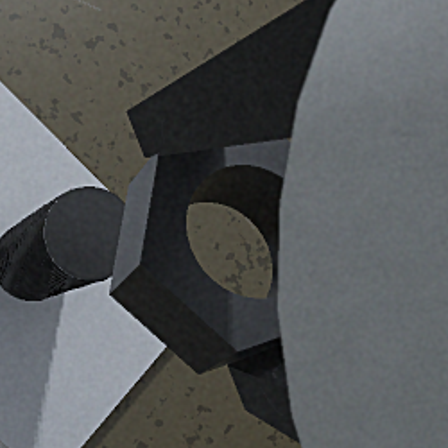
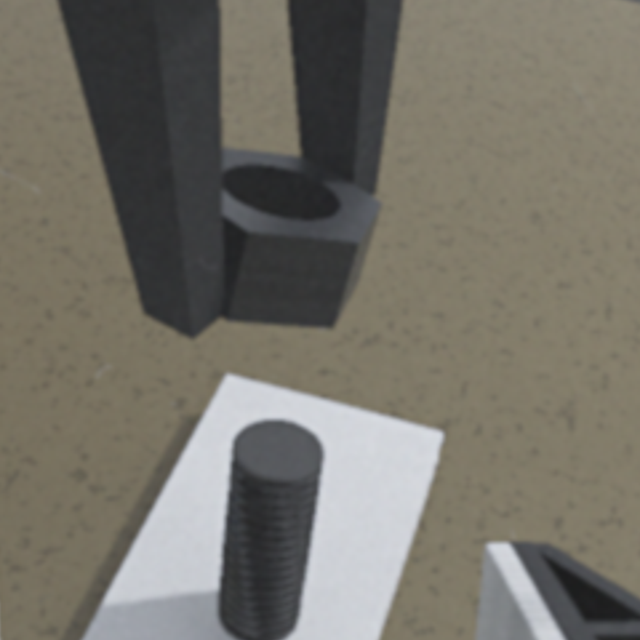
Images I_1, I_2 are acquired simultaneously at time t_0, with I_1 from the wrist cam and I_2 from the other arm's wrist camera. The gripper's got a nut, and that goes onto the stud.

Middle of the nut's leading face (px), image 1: (213, 262)
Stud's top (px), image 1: (92, 232)
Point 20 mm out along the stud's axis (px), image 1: (131, 213)
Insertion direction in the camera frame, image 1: [-0.41, 0.20, 0.89]
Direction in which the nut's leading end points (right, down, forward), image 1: [-0.37, 0.37, 0.85]
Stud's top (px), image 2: (278, 447)
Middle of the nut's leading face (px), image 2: (258, 277)
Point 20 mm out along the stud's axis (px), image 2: (289, 351)
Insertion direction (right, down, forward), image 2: [-0.04, 0.66, 0.75]
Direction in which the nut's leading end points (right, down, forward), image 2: [-0.19, 0.72, 0.67]
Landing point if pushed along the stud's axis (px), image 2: (240, 479)
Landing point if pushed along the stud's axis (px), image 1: (120, 289)
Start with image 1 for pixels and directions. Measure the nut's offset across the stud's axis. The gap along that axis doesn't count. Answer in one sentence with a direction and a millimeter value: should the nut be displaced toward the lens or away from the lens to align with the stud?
It should be displaced 1.1 mm toward the lens.
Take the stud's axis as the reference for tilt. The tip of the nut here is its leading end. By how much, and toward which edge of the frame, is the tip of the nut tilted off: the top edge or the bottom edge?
10° toward the bottom edge
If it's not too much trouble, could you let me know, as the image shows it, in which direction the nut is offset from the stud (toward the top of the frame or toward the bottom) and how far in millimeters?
Toward the bottom of the frame, 10.3 mm
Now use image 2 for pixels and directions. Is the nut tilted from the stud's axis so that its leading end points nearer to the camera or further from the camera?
Nearer
